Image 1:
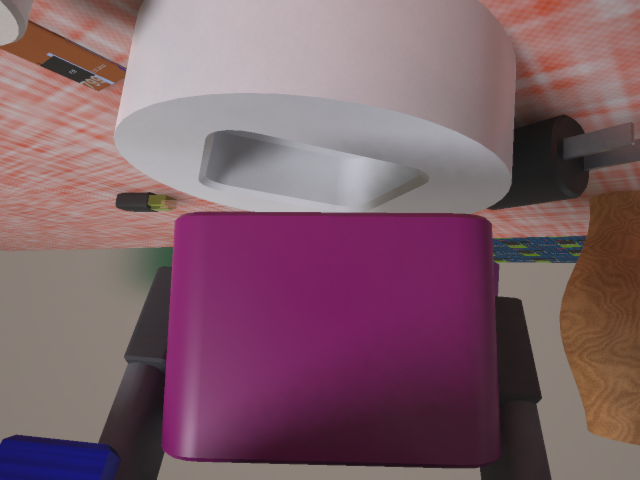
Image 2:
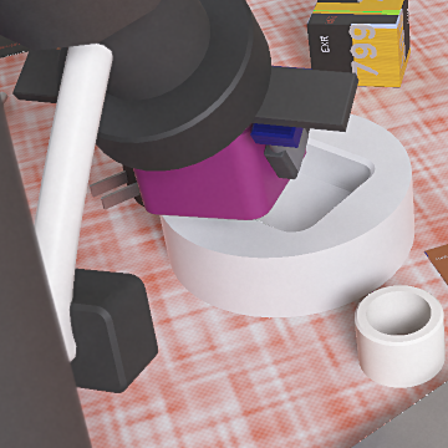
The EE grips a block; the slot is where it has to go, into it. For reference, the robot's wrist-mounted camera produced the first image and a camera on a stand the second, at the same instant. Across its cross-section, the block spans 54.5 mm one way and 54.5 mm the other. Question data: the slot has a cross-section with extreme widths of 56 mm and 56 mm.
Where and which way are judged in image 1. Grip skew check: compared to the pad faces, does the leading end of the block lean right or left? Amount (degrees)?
left, 4 degrees

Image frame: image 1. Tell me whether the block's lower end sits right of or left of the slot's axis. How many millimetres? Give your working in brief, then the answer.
Leading end at (332, 236), slot at (303, 181)
Gap along the axis ≈ 22.1 mm
Pushed straight in, it lands at (342, 140)
Its miss has a component of 33.8 px right
Scale that way ≈ 3.8 px/mm
Offset = 33.8 / 3.8 = 8.9 mm
So: right, 8.9 mm

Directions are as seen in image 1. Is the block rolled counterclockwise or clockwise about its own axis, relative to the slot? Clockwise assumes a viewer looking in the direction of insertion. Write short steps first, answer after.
Across its leading end, its midline runs from (211, 235) to (455, 238)
Matched to the slot, that would run from (207, 229) to (439, 243)
So it's rolled about 19° counterclockwise
So: counterclockwise

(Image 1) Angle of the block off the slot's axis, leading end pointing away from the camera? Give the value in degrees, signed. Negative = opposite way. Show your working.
Leading end at (332, 236)
30 mm back along its center line: (330, 379)
If it were straight, that would be at (317, 379)
The difference has a component of 0.5 px away from the camera
At about 0.71 px/mm, that's 0.5 / 0.71 = 0.7 mm
Its tail end leans asin(0.7 / 30) = 1° that way, so its leading end points toward the camera
So: -1

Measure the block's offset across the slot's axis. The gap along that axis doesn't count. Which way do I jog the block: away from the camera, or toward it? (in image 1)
away

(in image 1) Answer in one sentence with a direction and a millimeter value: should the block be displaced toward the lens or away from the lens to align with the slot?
It should be displaced 35.3 mm away from the lens.

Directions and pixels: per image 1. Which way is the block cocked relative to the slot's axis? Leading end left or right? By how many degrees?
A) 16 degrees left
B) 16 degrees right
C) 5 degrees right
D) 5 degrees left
D
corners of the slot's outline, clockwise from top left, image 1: (216, 127), (434, 175), (354, 213), (203, 186)
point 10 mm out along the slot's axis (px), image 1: (299, 213)
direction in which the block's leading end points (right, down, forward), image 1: [0.01, -0.99, 0.14]
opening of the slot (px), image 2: (288, 178)
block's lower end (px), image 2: (227, 180)
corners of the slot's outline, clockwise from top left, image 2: (198, 191), (280, 130), (378, 165), (297, 234)
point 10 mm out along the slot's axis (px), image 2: (286, 159)
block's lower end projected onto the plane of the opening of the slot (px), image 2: (234, 223)
